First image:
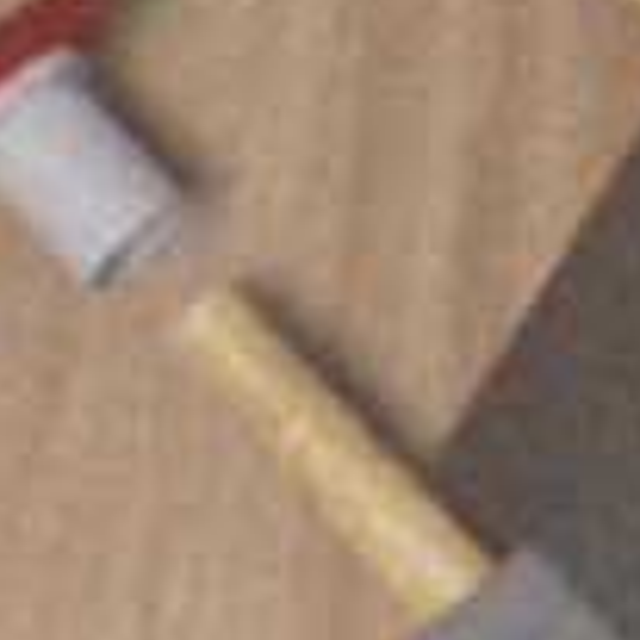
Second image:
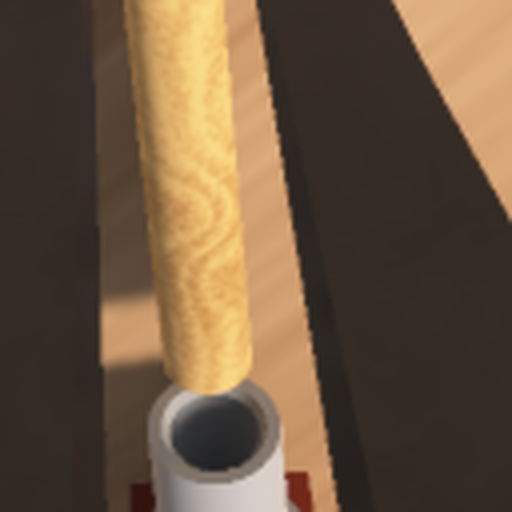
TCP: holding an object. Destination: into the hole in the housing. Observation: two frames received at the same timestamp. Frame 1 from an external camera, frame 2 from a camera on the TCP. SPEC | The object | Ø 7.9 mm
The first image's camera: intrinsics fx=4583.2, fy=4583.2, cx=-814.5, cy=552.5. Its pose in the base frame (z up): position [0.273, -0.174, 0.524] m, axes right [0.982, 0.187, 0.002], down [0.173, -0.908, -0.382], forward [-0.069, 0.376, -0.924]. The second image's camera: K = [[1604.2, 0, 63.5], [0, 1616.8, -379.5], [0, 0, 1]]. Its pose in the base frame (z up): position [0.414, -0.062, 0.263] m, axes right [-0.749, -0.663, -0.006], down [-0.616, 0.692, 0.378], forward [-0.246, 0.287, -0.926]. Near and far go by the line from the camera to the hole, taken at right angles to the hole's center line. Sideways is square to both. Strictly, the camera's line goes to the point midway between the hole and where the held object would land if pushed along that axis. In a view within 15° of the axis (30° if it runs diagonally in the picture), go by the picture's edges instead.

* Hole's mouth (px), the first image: (138, 246)
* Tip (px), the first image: (200, 312)
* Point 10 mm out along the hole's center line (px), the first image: (213, 327)
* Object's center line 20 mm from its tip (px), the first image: (352, 477)
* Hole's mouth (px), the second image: (214, 426)
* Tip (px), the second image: (207, 357)
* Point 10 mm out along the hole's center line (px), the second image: (206, 342)
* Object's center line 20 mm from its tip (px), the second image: (190, 178)
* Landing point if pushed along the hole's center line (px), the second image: (213, 426)
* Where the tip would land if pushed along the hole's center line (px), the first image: (139, 246)

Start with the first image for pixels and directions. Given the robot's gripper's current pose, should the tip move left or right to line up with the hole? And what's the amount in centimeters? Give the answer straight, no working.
0.0 cm

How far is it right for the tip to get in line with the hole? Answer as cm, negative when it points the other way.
0.0
